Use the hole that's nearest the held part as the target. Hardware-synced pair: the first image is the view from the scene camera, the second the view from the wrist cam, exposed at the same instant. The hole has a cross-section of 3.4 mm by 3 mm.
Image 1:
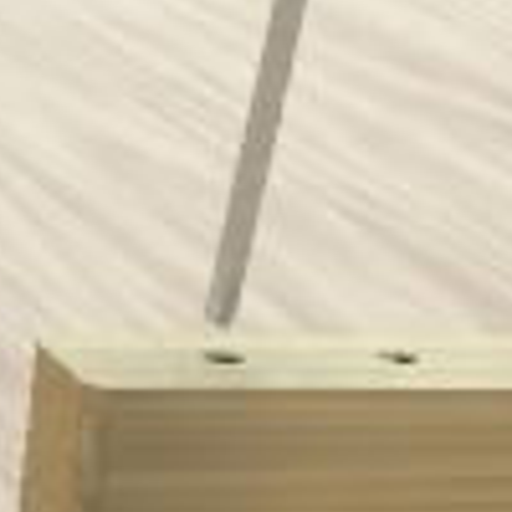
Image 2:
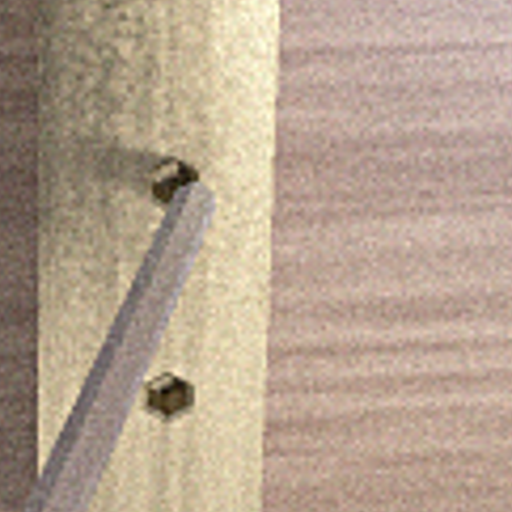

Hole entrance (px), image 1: (222, 356)
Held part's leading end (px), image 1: (218, 320)
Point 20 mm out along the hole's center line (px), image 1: (251, 132)
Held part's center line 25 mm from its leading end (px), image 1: (277, 57)
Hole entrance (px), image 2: (172, 185)
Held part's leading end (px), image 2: (196, 199)
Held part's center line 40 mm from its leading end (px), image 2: (66, 485)
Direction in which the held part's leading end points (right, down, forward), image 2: [0.20, -0.26, 0.95]
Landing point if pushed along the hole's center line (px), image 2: (194, 183)
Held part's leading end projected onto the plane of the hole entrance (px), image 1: (214, 351)
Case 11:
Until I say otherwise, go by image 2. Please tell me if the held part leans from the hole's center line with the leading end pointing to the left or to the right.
Right
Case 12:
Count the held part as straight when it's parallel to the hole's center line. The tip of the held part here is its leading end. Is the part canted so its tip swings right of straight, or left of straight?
Right
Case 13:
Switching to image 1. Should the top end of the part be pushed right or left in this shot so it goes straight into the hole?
Left.
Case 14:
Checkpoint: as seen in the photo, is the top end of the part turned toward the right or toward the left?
right
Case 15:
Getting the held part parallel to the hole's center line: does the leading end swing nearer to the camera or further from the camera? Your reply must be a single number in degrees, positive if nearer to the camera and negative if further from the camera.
+11
